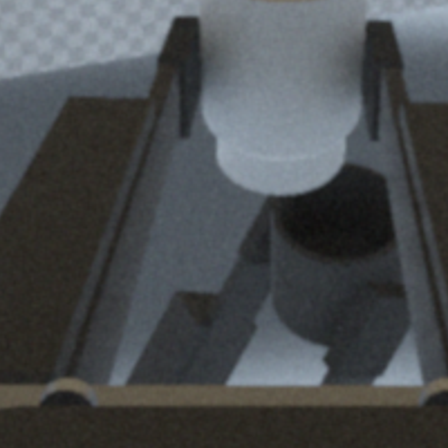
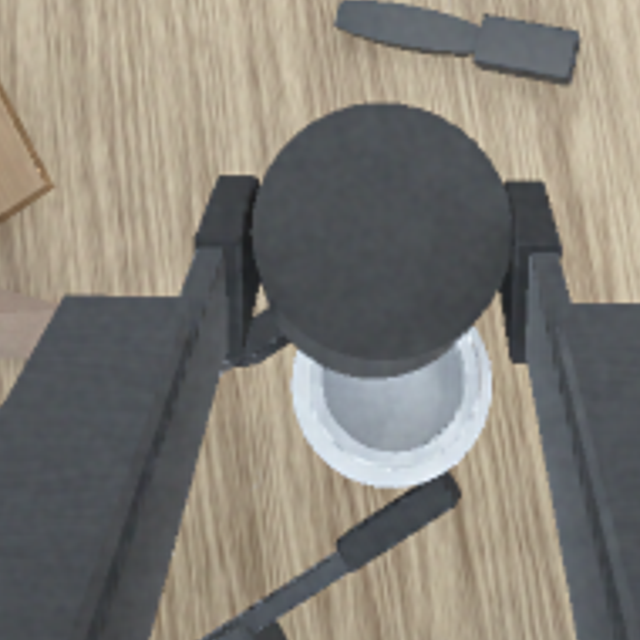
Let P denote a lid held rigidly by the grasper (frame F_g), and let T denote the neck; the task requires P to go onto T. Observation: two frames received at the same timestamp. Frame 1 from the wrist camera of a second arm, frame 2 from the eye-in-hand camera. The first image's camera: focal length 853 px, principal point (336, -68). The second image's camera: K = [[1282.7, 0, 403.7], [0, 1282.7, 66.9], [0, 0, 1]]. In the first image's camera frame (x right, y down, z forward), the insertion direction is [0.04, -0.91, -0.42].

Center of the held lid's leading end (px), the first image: (341, 209)
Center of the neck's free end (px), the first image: (281, 152)
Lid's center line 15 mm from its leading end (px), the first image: (338, 253)
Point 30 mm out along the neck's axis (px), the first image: (279, 251)
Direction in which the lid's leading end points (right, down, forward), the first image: [0.04, -0.89, -0.45]
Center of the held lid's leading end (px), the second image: (374, 263)
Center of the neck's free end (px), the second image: (394, 377)
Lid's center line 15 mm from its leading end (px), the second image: (378, 245)
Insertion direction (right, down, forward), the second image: [-0.03, 0.30, 0.95]
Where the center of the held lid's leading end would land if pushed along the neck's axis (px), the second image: (372, 283)
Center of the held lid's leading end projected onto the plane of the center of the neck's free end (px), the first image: (345, 138)
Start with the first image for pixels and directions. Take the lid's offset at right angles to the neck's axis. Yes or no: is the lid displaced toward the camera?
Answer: No
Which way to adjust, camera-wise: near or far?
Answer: Near.
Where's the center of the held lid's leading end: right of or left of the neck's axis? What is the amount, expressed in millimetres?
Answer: 14.7 mm right
